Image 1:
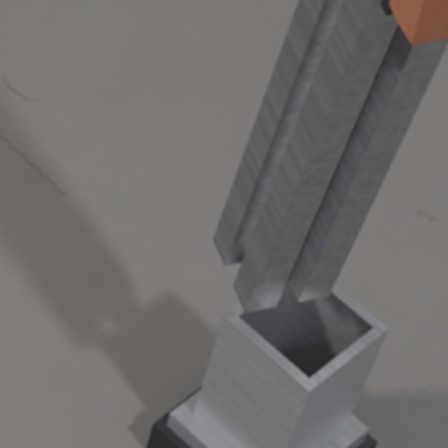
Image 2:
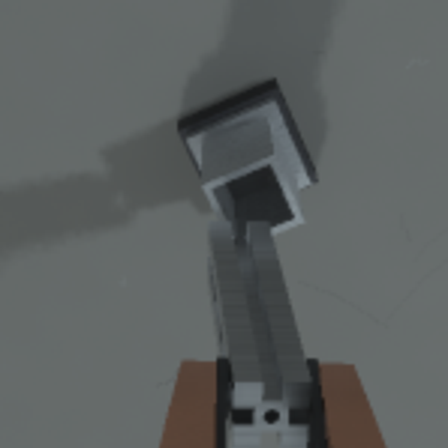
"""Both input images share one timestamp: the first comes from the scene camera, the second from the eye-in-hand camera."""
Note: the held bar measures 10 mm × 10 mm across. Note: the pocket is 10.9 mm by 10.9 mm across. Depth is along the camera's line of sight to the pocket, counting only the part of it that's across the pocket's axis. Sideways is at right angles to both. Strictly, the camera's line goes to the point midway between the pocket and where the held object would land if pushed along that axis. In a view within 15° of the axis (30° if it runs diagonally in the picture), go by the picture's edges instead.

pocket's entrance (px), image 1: (306, 322)
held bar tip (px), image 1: (270, 267)
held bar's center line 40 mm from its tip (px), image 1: (373, 19)
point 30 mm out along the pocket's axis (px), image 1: (369, 149)
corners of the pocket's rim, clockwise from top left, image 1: (238, 316), (302, 267), (373, 327), (309, 378)
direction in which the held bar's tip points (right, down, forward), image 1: [-0.09, 0.53, 0.85]
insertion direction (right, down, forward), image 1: [-0.05, 0.56, 0.83]
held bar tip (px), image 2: (237, 249)
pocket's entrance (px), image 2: (253, 203)
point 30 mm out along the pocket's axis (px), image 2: (261, 275)
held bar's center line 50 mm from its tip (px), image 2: (265, 385)
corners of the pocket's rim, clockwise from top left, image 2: (211, 188), (270, 163), (295, 218), (237, 242)
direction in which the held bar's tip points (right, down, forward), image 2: [-0.05, -0.47, 0.88]
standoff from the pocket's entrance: 8.3 mm
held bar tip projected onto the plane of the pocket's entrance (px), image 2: (236, 230)
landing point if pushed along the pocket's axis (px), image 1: (256, 311)
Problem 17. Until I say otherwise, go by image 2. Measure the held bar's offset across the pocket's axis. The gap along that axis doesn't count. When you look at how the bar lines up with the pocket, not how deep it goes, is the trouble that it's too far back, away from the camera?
Yes
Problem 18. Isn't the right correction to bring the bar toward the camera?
Yes
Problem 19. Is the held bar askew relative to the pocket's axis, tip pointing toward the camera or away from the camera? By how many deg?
away, 1.1°
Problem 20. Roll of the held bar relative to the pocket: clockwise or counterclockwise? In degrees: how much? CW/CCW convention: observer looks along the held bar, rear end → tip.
clockwise, 25.1°
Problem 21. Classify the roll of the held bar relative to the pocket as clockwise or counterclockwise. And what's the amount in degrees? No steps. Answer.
clockwise, 25.1°
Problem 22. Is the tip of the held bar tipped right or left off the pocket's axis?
left
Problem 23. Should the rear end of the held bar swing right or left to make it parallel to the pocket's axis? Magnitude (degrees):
left, 2.8°
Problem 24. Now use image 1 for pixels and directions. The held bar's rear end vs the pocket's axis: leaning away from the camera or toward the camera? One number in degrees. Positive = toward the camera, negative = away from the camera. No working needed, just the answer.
+1.2
